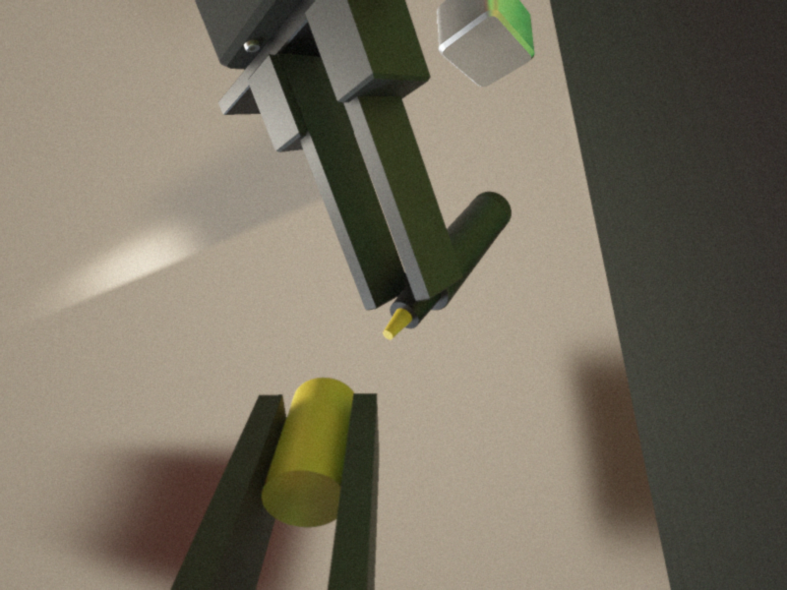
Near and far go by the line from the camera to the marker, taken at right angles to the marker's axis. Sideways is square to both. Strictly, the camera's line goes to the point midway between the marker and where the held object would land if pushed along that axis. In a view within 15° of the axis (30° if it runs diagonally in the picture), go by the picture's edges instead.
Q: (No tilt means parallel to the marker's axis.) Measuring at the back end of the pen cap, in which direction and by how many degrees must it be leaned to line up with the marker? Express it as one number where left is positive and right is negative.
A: +19°
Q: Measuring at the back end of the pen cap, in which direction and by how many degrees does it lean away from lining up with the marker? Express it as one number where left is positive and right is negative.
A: -19°
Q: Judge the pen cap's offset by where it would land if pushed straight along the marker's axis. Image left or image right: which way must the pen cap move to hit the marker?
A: Image right
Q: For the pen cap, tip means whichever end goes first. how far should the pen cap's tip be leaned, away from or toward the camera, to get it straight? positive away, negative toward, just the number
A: -30°
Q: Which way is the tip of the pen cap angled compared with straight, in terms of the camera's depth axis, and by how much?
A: Away from the camera, 30°
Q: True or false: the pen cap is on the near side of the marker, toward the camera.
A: True
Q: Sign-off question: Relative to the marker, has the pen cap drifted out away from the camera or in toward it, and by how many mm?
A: In toward the camera, 2.4 mm
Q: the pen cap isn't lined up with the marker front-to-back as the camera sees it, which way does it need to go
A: back, away from the camera
